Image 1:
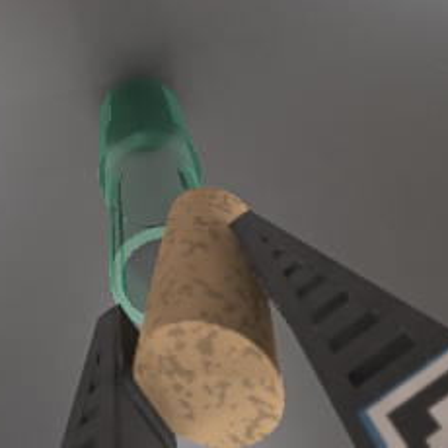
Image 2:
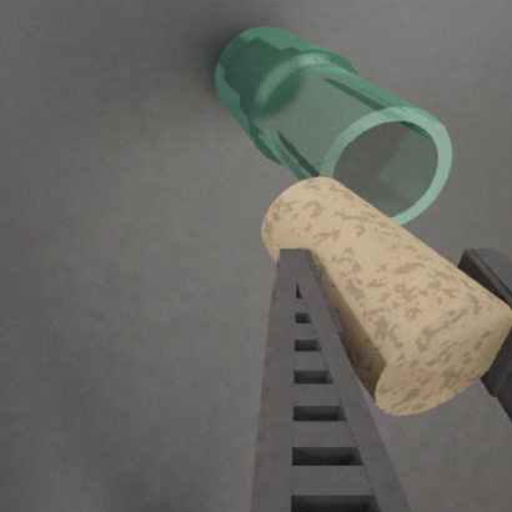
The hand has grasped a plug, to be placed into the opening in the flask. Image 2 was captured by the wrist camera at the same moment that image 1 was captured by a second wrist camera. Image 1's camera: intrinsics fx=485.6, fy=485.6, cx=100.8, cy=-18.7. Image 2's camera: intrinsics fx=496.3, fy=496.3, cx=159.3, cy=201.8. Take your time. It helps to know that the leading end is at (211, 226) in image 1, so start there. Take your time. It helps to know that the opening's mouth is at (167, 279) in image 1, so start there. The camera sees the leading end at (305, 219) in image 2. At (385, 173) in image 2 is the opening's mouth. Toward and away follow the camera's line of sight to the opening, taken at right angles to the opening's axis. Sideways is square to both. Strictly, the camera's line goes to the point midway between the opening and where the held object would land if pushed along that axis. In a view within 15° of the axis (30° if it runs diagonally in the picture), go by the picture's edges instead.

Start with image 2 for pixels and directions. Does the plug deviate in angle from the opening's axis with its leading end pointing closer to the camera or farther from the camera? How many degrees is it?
13° closer
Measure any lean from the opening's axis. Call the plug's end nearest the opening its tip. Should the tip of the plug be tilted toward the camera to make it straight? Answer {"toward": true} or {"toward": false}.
{"toward": false}
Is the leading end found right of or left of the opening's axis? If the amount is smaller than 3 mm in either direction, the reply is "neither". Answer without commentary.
left
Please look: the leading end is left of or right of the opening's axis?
left
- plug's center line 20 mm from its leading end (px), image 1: (209, 286)
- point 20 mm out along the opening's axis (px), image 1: (178, 344)
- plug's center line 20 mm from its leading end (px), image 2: (359, 274)
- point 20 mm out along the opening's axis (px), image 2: (435, 213)
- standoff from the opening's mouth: 4.0 mm
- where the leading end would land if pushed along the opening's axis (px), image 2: (299, 211)
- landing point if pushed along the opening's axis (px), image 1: (207, 216)
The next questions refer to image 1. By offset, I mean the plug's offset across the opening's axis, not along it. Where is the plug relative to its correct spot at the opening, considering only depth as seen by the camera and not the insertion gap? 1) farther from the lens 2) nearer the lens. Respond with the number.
2
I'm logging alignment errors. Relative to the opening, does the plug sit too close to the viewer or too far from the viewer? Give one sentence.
It sits too close to the viewer.
